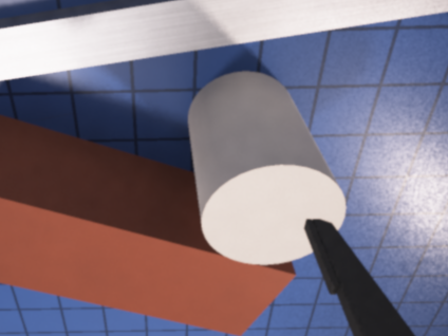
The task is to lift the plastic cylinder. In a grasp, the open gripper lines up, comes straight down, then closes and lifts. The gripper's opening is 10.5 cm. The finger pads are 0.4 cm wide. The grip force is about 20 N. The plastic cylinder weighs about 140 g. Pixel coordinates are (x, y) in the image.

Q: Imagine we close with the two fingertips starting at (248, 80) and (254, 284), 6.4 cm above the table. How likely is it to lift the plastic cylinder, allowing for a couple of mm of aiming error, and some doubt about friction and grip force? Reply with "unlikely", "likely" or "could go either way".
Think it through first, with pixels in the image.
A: Way in: clear.
The fingers overlap it by 0.3 cm from their tips.
Width at the pads: 5.2 cm
Once gripped, the pads press on it about 15° from head-on.
Weight: about 140 g
Center of mass: (253, 160), 0.7 cm horizontally from the middle of where it's gripped
The pads can hold that.
Answer: likely
